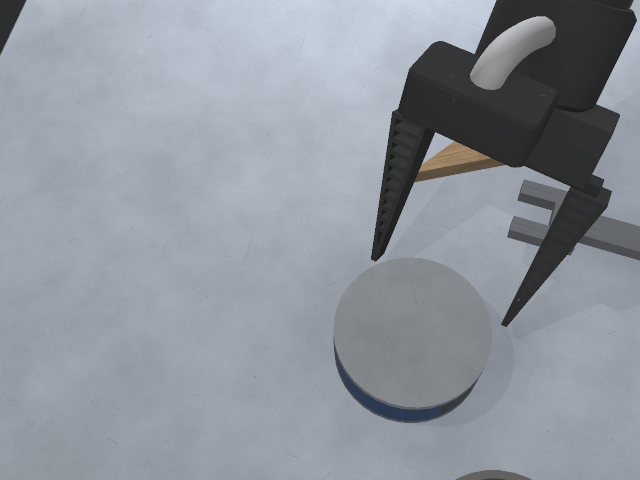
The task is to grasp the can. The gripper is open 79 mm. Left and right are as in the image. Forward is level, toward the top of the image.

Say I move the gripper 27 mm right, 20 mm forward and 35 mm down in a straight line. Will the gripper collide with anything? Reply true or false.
true
